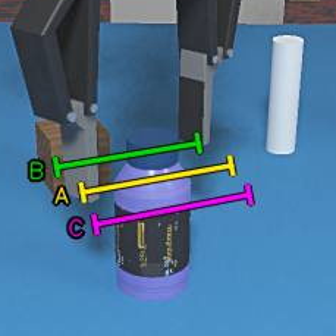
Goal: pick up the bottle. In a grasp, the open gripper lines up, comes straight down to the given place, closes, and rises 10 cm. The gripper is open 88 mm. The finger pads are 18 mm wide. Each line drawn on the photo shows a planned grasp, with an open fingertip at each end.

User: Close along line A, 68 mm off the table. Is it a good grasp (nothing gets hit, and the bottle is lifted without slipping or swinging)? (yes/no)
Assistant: yes
